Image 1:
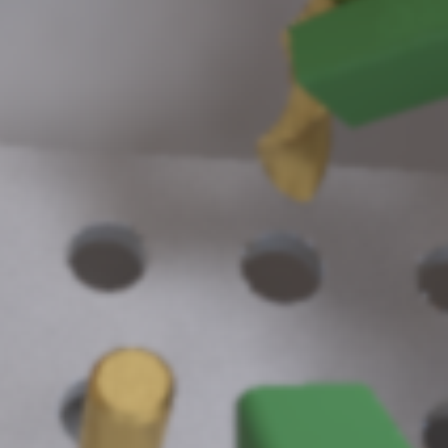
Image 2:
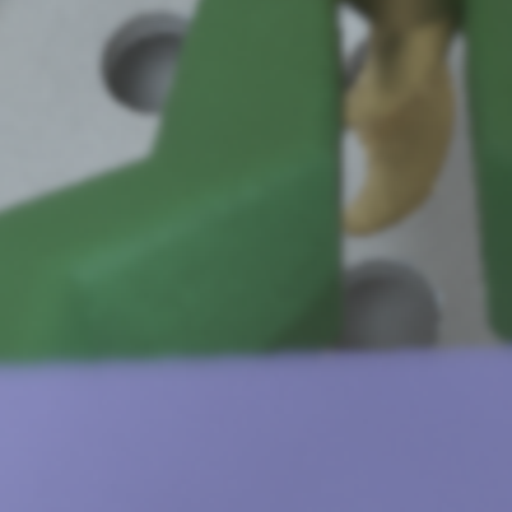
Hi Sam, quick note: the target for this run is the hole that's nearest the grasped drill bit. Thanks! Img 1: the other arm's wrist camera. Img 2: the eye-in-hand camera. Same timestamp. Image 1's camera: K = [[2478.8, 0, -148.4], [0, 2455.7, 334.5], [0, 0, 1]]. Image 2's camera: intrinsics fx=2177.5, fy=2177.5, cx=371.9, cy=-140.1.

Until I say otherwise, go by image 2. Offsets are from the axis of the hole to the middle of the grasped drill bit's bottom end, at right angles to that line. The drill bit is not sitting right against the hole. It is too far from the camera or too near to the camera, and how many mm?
Too far from the camera, by 2.2 mm.
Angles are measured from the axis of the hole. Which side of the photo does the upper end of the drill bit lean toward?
The right.
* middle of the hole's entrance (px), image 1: [282, 267]
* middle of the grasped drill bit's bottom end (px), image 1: [286, 176]
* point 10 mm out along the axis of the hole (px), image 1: [294, 227]
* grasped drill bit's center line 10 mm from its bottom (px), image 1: [298, 127]
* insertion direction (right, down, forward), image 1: [0.01, 0.46, 0.89]
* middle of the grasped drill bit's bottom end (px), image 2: [389, 201]
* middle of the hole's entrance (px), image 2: [381, 315]
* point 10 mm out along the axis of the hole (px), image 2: [377, 275]
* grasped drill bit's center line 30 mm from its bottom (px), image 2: [398, 29]
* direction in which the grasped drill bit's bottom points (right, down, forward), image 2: [-0.01, 0.49, 0.87]
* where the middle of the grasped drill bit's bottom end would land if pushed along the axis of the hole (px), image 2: [394, 288]
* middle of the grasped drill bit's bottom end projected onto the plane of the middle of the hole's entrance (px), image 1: [263, 259]
